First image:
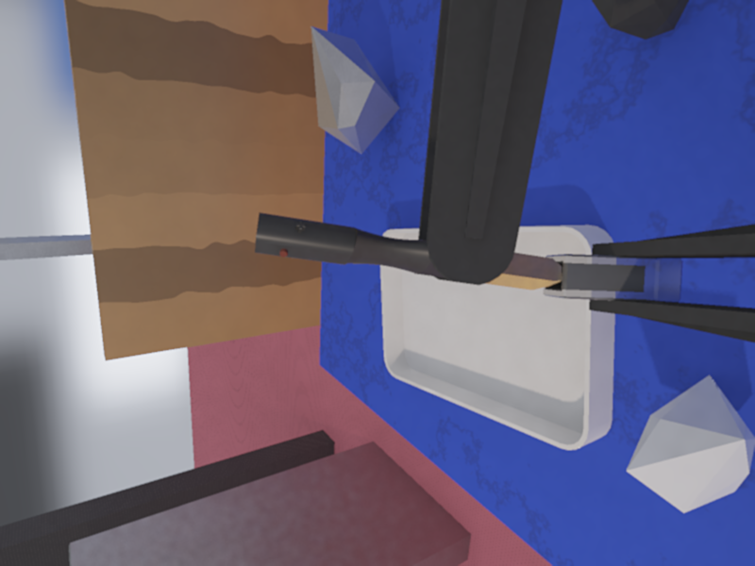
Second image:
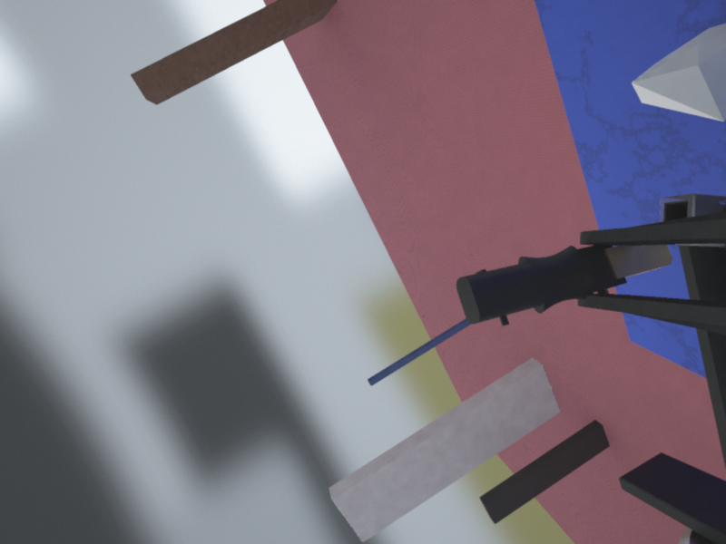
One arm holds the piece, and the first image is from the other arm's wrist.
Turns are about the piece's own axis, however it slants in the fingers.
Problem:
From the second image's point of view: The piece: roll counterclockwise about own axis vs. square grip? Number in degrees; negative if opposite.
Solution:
18

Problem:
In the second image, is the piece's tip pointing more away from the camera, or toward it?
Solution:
away

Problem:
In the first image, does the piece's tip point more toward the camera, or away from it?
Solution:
away
